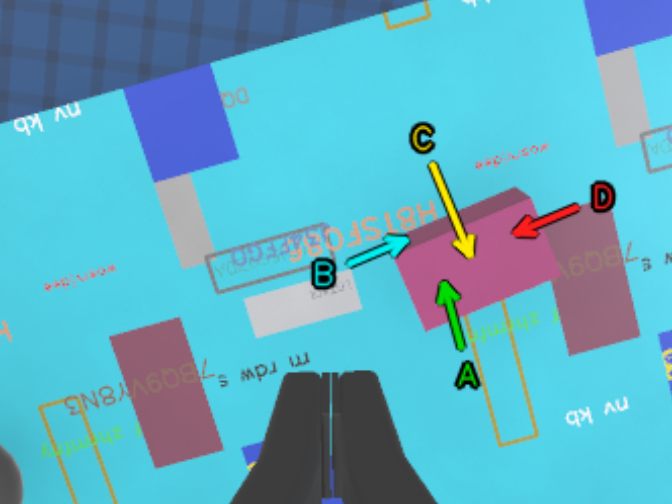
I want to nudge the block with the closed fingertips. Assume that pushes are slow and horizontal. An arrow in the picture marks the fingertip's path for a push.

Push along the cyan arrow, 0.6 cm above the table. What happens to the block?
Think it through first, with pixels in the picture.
The push goes from [349, 263] to [405, 239].
In the picture, it goes mostly right.
The center of mass is at [471, 257]. Projected to the push's height, it's at [468, 253].
The push's line passes above the center of mass.
Pushing right, above the center of mass, turns it clockwise.
Answer: It slides, and turns clockwise by about 15° (seen from above).
